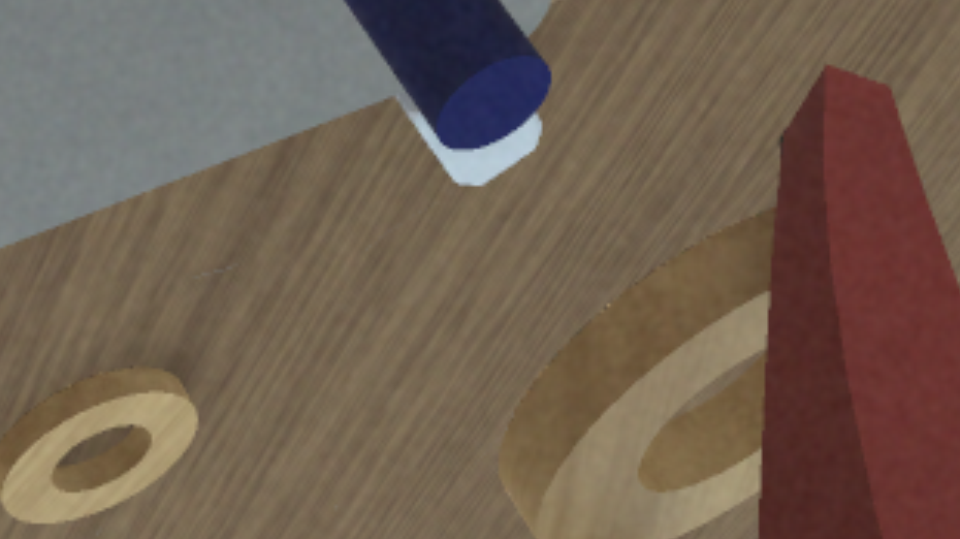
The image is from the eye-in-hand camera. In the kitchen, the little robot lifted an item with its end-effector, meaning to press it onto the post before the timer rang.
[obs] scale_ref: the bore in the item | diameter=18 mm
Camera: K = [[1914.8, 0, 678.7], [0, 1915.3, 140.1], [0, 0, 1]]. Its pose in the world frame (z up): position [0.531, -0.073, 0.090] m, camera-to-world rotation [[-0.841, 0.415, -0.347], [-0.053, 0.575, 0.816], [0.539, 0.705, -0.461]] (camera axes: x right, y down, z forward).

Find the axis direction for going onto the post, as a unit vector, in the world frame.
[0.00, 0.00, -1.00]
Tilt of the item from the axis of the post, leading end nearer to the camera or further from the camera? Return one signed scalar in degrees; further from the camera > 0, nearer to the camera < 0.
0
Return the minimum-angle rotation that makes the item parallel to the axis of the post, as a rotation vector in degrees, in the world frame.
[0, 0, 0]
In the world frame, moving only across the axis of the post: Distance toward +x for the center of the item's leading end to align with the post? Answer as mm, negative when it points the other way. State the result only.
2.0
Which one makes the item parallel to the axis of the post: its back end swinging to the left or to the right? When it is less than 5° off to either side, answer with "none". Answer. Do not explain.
none
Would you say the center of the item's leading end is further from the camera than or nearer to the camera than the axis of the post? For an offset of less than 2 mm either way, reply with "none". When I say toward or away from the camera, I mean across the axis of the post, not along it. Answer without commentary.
none
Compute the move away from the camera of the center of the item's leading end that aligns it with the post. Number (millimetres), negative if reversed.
-1.5
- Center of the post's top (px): (494, 104)
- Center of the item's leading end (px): (698, 355)
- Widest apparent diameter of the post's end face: 132 px
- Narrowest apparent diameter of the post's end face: 69 px
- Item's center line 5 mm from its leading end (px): (734, 405)
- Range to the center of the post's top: 15.7 cm
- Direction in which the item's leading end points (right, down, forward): [-0.54, -0.70, 0.46]
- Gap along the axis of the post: 27.7 mm
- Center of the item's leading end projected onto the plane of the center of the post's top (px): (515, 100)
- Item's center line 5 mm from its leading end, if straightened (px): (734, 405)
